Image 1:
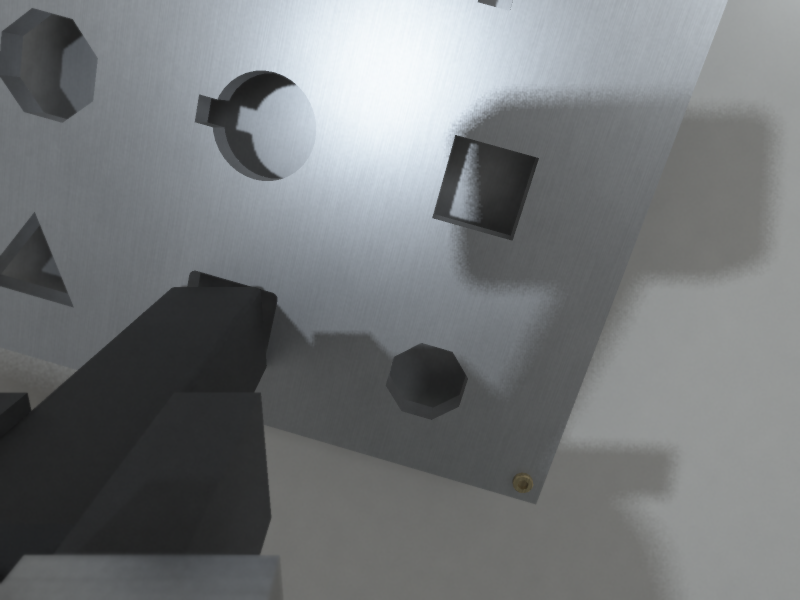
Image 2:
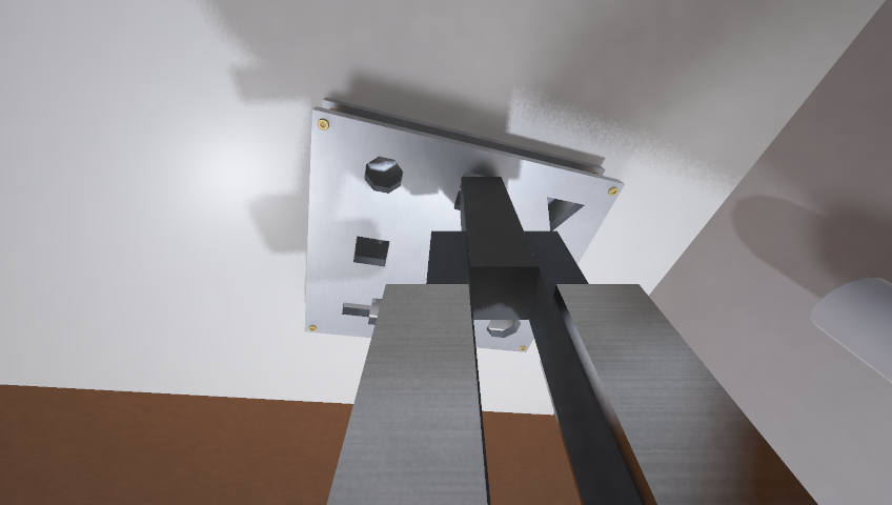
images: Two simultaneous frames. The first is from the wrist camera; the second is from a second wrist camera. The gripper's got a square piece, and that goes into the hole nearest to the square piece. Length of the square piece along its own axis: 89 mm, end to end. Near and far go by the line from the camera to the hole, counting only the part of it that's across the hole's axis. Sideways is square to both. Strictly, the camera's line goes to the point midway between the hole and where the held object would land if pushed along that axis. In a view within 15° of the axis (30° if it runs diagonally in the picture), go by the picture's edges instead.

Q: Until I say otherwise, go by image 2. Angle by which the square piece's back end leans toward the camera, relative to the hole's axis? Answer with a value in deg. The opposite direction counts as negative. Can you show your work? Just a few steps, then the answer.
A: If it were straight, the square piece would be seen about 28° from end-on
It's seen about 22° from end-on
Its back end leans 28 - 22 = 6° toward the camera, so its tip points away from the camera
Final answer: 6
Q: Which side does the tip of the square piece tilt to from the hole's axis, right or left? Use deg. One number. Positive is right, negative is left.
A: 4
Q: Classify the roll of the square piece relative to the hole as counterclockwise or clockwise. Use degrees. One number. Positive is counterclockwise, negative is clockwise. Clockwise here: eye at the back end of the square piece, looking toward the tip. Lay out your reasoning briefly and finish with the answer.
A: Across its tip, its midline runs from [460, 196] to [500, 196]
Matched to the hole, that would run from [461, 191] to [499, 200]
So it's rolled about 15° counterclockwise
Final answer: 15
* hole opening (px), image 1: [226, 324]
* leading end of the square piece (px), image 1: [219, 329]
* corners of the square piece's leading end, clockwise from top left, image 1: [168, 287], [260, 287], [267, 370], [179, 370]
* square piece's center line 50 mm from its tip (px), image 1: [142, 431]
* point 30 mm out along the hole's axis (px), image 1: [173, 366]
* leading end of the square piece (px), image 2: [480, 196]
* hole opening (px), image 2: [478, 194]
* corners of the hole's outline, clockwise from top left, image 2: [464, 171], [504, 180], [490, 216], [453, 209]
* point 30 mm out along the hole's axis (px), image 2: [488, 220]
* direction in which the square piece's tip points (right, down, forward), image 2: [0.00, -0.52, 0.85]
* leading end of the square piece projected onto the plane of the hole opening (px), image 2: [479, 193]
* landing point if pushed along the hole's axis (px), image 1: [223, 326]
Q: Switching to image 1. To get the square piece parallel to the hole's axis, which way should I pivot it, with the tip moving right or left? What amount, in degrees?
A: right, 6°
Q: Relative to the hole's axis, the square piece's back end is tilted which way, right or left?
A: right
